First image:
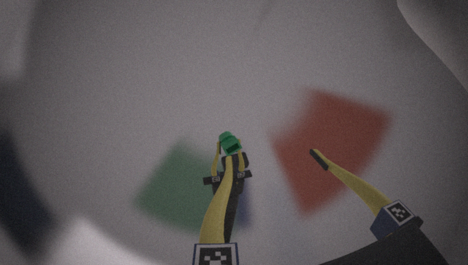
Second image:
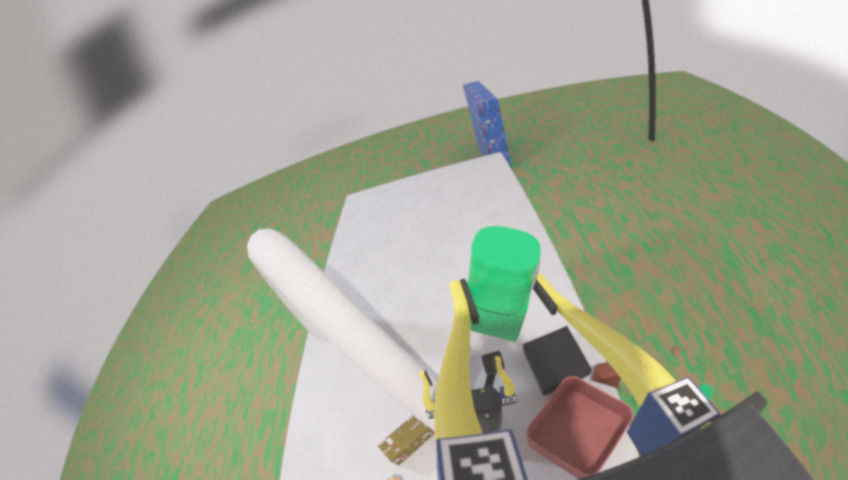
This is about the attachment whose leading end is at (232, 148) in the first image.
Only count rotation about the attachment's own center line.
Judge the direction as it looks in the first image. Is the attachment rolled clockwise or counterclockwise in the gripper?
Counterclockwise
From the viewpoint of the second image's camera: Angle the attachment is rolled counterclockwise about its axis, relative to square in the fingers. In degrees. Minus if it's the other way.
-25
